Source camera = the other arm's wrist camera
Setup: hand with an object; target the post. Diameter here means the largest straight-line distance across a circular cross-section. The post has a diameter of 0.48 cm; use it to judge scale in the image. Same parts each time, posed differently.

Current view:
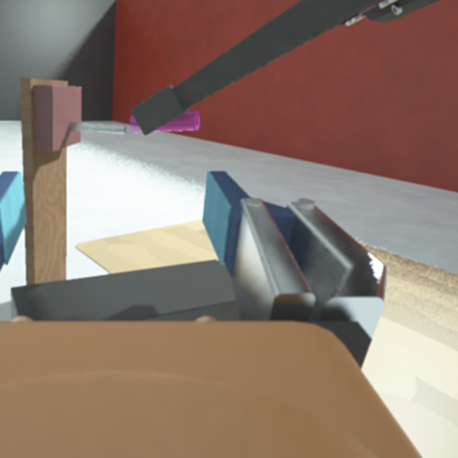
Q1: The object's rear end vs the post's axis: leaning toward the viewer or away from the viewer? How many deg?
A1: Toward, 8°
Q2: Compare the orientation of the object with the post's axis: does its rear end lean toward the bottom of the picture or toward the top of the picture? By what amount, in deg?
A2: Up, 6°
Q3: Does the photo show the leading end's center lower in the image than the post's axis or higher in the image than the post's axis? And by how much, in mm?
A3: Higher, 3 mm
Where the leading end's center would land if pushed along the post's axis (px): [126, 123]

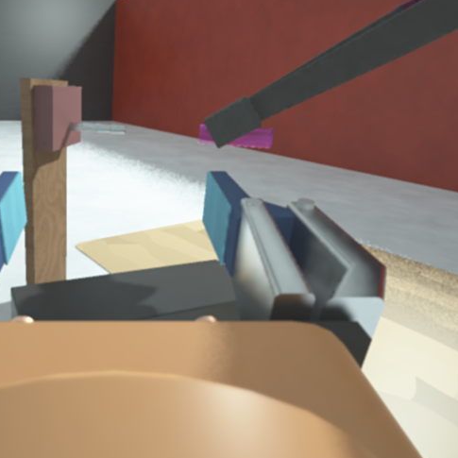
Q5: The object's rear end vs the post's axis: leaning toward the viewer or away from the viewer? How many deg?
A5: 0°
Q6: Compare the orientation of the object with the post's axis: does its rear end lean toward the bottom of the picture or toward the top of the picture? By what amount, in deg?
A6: 0°
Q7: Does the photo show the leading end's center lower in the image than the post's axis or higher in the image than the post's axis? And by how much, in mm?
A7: 0 mm
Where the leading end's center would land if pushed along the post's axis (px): [124, 129]

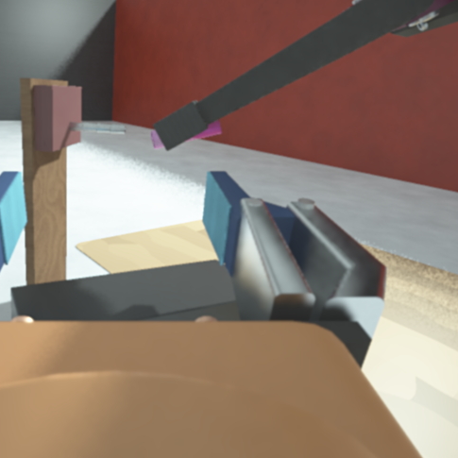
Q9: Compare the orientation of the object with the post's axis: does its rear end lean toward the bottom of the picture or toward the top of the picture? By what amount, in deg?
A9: Up, 18°
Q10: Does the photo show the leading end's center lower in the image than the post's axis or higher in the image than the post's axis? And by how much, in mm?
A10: Lower, 4 mm
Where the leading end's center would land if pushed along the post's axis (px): [124, 138]

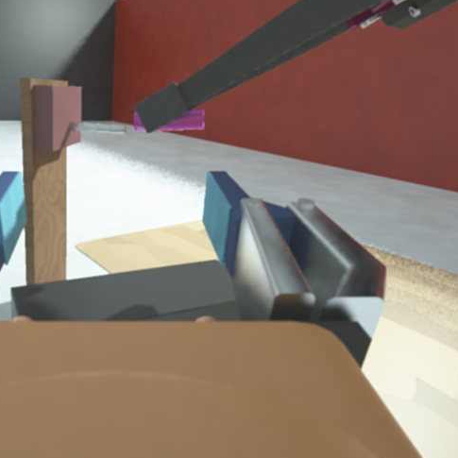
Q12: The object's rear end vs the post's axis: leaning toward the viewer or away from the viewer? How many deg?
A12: Toward, 1°
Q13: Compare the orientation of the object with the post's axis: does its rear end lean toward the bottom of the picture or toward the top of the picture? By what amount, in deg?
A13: Up, 6°
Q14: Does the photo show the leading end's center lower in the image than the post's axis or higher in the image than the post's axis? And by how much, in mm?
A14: Higher, 4 mm
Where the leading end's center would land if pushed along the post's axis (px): [123, 121]

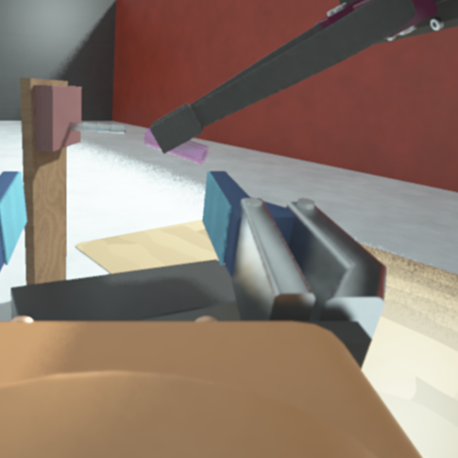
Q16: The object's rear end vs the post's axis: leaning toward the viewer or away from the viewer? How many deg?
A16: Toward, 22°
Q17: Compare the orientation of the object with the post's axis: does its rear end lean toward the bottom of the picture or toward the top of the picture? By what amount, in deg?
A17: Down, 13°
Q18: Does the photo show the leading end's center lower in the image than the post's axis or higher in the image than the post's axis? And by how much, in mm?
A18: Lower, 3 mm
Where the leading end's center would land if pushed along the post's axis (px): [128, 135]

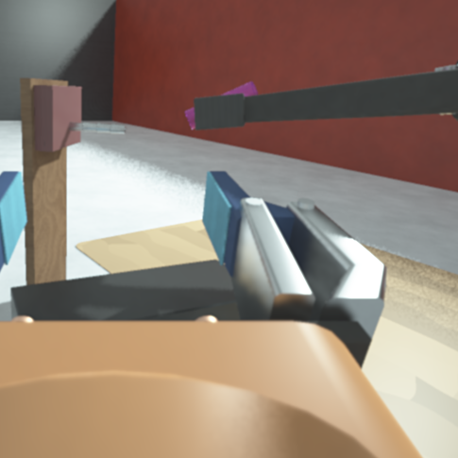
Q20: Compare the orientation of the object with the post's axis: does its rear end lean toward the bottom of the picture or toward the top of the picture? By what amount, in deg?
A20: Up, 27°
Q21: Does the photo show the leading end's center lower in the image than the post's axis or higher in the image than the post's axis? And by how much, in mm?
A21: Higher, 6 mm
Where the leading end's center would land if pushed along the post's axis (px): [125, 117]

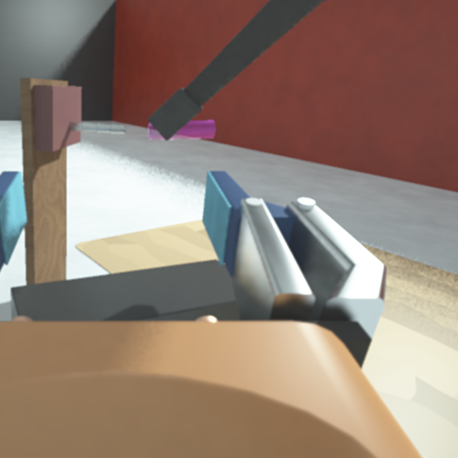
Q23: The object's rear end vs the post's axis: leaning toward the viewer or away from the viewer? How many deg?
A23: Away, 21°
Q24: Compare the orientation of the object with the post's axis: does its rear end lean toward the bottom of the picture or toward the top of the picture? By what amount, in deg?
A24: Up, 4°
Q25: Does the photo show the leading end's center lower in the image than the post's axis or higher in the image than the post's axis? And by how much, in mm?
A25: 0 mm
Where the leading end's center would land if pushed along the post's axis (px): [126, 129]

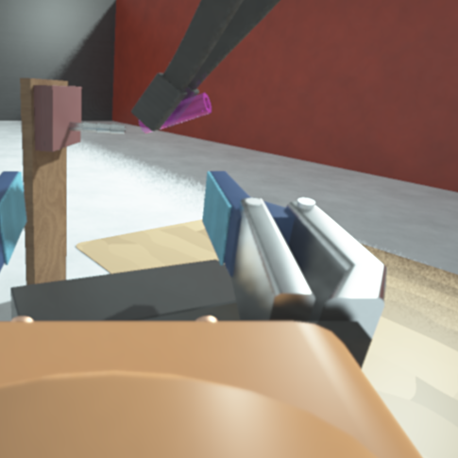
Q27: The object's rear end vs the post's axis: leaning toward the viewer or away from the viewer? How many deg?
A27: Toward, 17°
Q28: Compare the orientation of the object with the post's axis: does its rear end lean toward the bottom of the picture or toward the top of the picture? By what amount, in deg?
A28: Up, 19°
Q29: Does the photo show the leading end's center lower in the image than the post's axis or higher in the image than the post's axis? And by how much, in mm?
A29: Higher, 3 mm
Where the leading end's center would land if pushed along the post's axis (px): [123, 123]
